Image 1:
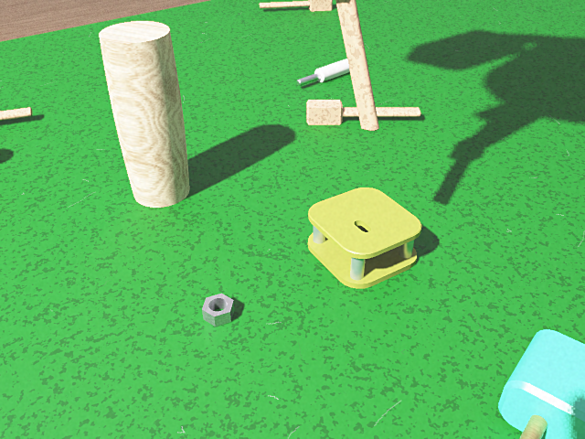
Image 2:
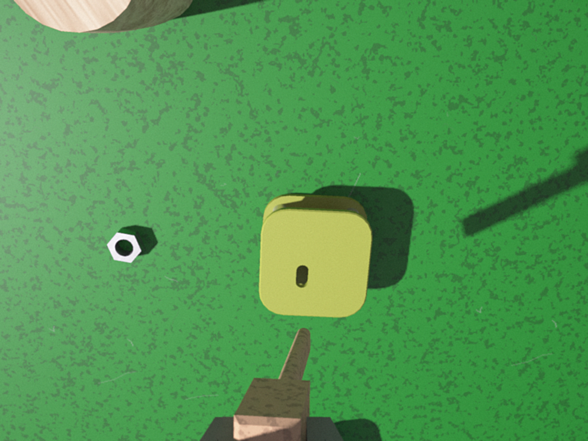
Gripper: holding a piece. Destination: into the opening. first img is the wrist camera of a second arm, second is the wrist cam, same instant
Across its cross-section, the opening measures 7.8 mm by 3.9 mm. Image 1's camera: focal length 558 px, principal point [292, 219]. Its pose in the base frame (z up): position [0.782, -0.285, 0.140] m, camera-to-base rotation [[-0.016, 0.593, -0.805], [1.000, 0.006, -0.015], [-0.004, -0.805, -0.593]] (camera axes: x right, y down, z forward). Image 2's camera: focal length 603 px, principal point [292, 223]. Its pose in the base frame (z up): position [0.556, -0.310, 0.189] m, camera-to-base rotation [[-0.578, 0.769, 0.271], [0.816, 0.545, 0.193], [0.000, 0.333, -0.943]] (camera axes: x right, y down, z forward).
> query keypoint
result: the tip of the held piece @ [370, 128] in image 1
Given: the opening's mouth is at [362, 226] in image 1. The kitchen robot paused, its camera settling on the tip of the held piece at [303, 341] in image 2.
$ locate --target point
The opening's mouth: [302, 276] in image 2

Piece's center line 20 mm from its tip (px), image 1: [358, 68]
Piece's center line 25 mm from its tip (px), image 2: [292, 373]
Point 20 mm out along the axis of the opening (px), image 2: [303, 306]
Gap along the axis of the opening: 39.5 mm
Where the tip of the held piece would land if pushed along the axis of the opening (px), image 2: [301, 276]
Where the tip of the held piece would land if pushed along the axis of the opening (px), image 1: [361, 226]

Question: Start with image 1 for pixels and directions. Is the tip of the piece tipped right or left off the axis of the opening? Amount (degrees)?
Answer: 15.0° right

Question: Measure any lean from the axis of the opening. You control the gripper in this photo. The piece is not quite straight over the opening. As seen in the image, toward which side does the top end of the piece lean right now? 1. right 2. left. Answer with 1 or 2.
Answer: 2

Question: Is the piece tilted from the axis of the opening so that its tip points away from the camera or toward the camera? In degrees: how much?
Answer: 6.9° toward
